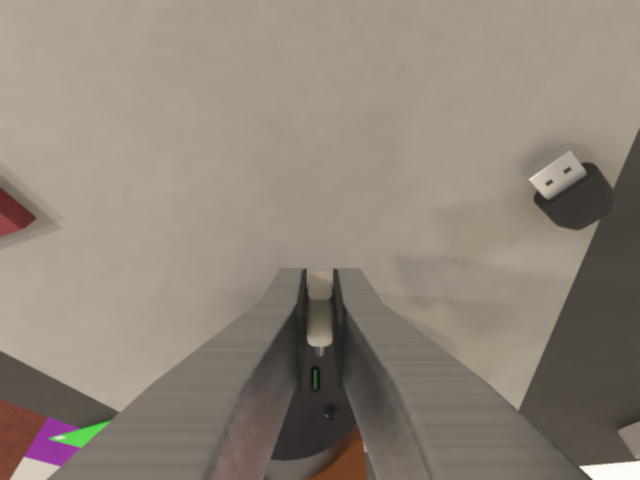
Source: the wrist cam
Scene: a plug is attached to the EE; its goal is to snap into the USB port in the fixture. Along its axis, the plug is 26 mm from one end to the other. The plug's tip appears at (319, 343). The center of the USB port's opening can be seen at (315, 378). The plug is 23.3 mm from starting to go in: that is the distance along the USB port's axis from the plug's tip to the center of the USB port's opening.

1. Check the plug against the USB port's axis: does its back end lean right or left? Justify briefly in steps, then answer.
Leading end at (319, 343)
20 mm back along its center line: (319, 301)
If it were straight, that would be at (325, 301)
The difference has a component of 5.1 px left
At about 4.04 px/mm, that's 5.1 / 4.04 = 1.3 mm
Its back end leans asin(1.3 / 20) = 4° that way, so its leading end points right
Answer: left
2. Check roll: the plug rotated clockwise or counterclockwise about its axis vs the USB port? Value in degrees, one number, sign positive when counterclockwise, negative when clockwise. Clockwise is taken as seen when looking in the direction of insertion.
-1
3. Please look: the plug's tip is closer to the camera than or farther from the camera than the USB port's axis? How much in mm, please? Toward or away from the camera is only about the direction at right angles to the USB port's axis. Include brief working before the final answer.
Leading end at (319, 343), USB port at (315, 378)
Gap along the axis ≈ 23.3 mm
Pushed straight in, it lands at (315, 378)
Its miss has a component of 0.4 px closer to the camera
Scale that way ≈ 2.93 px/mm
Offset = 0.4 / 2.93 = 0.1 mm
Answer: 0.1 mm closer
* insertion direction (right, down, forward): [-0.06, 0.75, 0.66]
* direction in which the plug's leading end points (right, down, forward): [0.00, 0.75, 0.66]
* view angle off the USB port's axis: 24 deg
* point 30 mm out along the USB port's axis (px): (321, 330)
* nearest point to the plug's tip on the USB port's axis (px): (319, 342)
